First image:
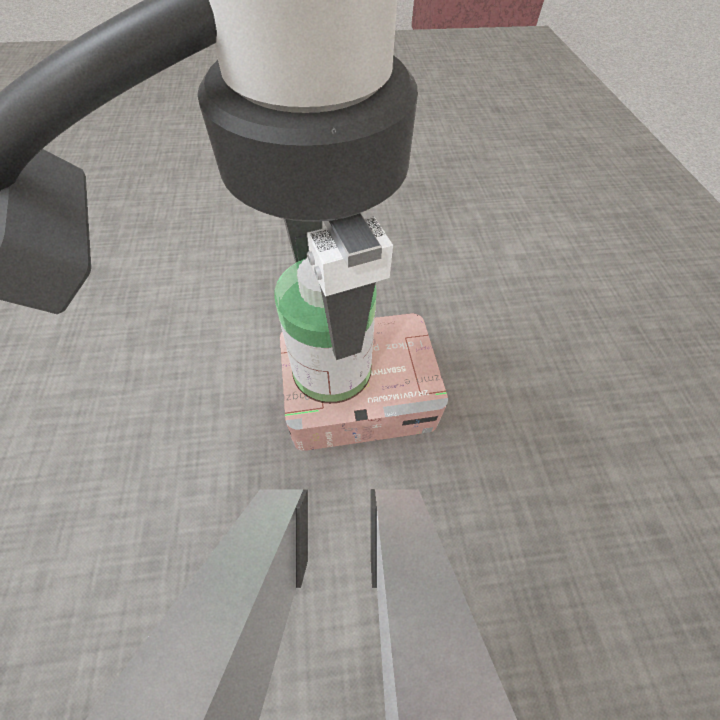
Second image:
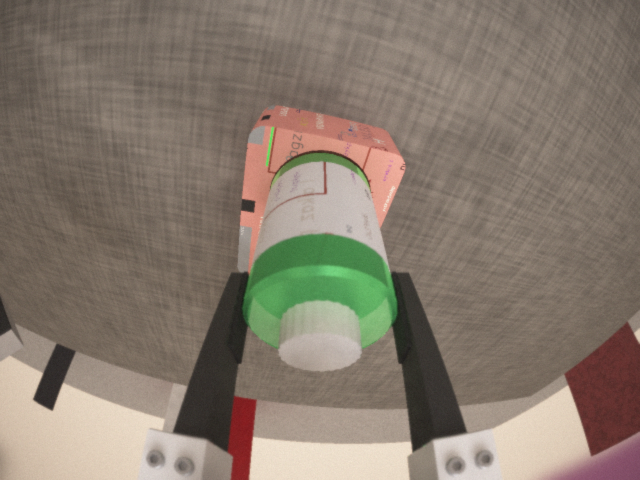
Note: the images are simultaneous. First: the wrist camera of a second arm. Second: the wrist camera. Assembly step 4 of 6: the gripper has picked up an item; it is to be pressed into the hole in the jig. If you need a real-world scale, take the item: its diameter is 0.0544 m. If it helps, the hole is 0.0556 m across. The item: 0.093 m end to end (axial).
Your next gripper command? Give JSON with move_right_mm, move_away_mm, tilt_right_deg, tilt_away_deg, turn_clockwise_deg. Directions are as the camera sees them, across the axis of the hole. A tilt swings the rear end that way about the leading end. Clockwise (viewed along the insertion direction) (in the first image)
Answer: {"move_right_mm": -0.1, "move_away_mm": 0.2, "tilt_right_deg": 0, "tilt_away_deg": 0, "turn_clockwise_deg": 0}
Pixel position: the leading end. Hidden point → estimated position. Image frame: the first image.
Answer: [332, 368]
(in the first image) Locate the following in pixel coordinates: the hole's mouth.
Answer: [331, 368]
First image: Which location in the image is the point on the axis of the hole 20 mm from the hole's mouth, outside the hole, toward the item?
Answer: [330, 352]
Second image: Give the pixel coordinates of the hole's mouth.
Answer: [320, 196]
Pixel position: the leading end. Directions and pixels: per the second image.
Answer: [319, 197]
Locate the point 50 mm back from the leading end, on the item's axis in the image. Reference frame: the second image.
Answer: [319, 262]
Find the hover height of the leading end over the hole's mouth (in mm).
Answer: 0.2 mm
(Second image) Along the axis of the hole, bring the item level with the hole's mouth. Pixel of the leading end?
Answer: [319, 196]
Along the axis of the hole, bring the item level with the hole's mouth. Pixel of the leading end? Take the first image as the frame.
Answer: [332, 368]
